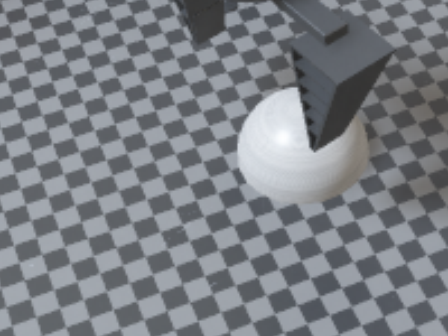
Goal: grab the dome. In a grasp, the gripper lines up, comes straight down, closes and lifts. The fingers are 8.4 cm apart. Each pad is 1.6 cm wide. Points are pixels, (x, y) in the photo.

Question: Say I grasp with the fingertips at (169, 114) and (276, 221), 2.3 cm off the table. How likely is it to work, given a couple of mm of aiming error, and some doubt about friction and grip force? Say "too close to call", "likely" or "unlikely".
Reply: unlikely
